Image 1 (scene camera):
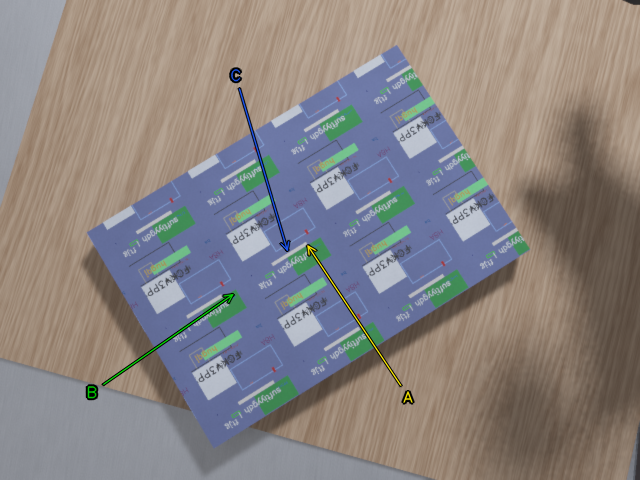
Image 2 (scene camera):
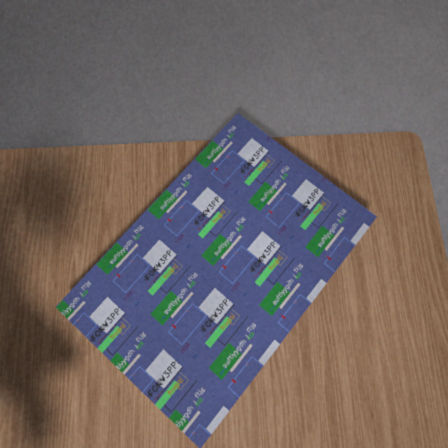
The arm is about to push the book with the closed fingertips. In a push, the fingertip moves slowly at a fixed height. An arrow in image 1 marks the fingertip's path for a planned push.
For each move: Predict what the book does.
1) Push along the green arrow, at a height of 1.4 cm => It slides along with almost no turn.
